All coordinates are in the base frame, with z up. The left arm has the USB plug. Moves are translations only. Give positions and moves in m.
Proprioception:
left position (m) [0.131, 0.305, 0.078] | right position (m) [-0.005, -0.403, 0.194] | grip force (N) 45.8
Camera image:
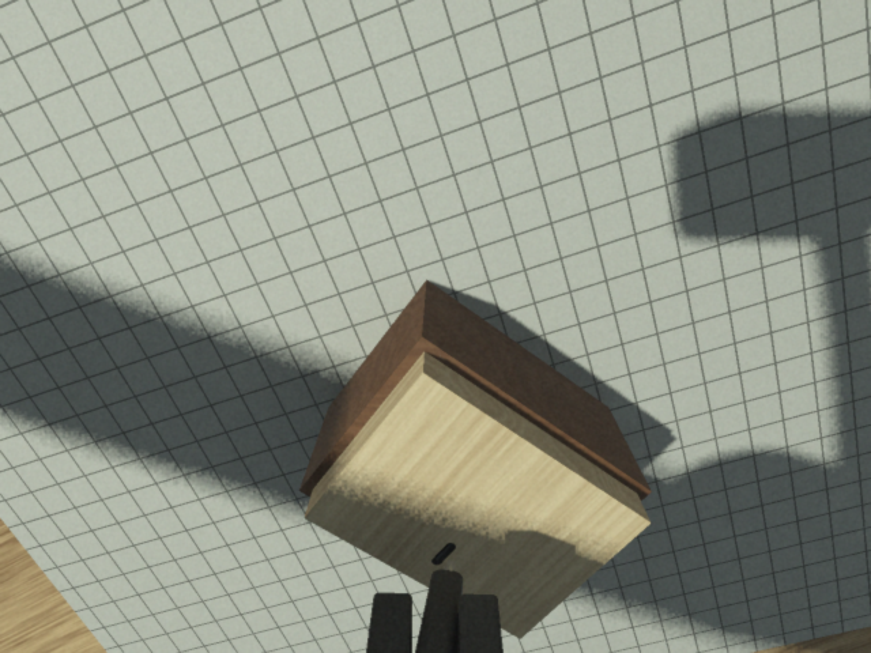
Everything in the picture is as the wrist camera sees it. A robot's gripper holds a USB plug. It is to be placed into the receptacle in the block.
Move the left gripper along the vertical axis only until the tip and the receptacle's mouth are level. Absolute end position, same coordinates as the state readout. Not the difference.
[0.131, 0.305, 0.071]
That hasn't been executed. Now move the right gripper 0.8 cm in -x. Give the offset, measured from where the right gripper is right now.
[-0.008, 0.000, 0.000]
